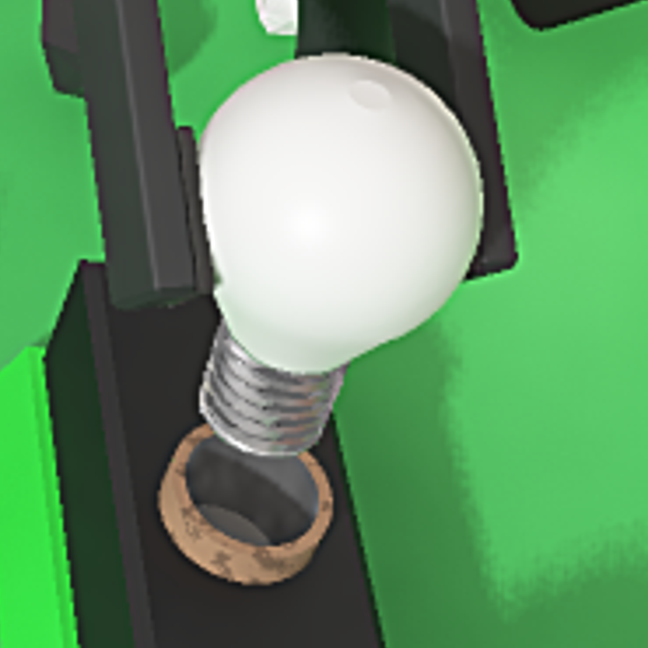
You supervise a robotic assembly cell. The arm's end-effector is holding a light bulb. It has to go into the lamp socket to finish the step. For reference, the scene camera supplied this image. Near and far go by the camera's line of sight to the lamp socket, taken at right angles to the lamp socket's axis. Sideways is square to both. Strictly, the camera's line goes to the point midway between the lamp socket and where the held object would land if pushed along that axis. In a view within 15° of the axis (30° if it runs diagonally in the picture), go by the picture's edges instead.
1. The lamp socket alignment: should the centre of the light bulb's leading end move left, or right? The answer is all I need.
right

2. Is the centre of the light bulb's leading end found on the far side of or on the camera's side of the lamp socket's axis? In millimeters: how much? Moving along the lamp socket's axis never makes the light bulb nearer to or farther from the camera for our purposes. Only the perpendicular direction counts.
3.0 mm to the far side

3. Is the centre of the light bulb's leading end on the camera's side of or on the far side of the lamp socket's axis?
far side
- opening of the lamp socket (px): (252, 487)
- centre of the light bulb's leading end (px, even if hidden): (261, 410)
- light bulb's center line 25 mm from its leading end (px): (307, 276)
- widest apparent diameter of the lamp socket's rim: 142 px
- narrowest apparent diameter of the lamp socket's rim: 107 px
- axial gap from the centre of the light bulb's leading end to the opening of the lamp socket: 10.8 mm
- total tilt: 5°
